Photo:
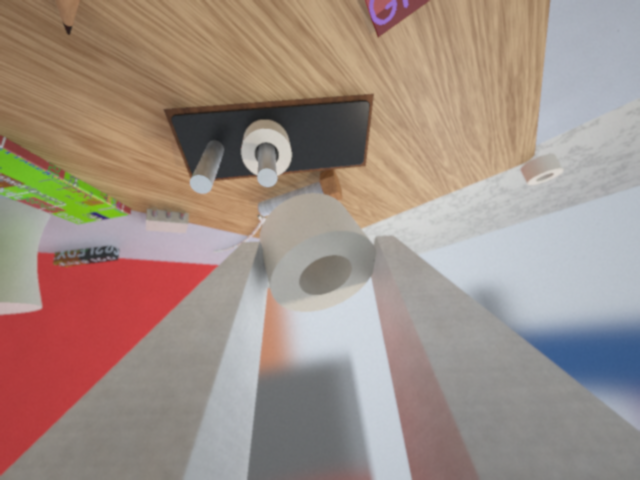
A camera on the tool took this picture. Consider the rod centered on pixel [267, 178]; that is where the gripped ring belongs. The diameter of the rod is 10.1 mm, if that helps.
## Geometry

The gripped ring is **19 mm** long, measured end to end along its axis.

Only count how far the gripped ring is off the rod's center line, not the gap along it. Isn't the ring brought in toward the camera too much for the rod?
Yes
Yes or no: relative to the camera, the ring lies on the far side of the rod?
No
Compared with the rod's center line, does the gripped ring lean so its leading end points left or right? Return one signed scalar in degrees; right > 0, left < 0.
-9
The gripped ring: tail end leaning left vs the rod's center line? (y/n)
no
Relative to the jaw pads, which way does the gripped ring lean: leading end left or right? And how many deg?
17° left
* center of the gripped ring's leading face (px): [306, 234]
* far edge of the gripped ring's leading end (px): [307, 266]
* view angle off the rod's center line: 26°
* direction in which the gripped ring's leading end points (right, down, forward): [-0.30, -0.62, 0.73]
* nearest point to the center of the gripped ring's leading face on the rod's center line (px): [268, 255]
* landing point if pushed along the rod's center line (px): [291, 162]
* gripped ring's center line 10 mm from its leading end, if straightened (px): [310, 256]
